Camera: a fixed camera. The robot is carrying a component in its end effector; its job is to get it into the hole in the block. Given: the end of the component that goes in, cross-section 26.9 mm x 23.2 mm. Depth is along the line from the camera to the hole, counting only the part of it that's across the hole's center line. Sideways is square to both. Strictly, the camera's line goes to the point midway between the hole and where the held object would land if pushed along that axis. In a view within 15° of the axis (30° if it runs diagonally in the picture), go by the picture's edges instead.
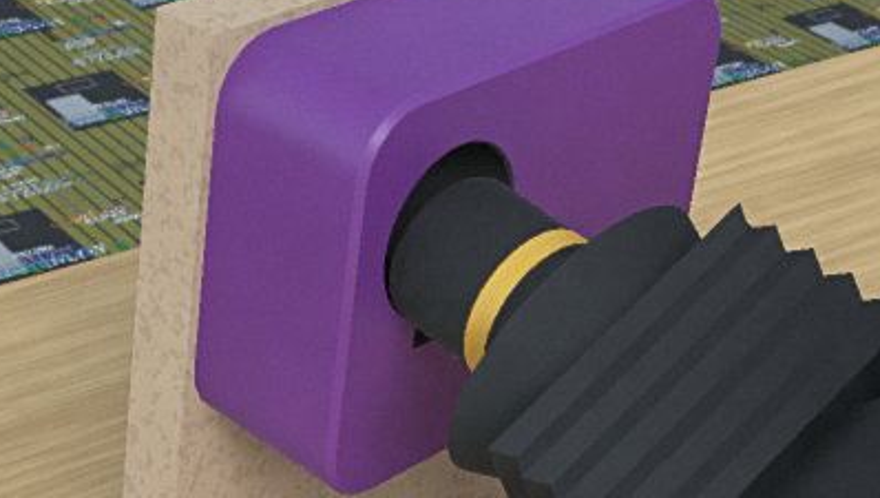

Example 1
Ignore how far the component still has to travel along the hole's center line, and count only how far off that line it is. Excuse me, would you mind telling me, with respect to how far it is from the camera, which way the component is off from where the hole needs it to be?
Too near the camera
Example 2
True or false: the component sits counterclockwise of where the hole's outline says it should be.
True.
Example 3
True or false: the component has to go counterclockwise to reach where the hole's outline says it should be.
False.
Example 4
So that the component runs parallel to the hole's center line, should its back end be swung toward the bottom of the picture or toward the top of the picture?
Up
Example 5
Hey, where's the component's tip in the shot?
[448, 246]
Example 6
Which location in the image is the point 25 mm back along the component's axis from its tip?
[580, 343]
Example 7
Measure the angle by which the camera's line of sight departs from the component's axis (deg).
57
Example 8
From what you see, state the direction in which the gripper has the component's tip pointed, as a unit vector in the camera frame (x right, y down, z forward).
[-0.58, -0.42, 0.70]
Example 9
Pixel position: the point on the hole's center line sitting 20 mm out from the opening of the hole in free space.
[565, 292]
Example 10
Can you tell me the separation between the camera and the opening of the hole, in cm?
31.3 cm
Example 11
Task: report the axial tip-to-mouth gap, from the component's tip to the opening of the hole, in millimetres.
1.5
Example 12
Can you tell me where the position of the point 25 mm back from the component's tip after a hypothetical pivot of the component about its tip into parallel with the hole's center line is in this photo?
[593, 325]
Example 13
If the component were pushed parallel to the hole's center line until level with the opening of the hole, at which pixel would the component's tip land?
[440, 242]
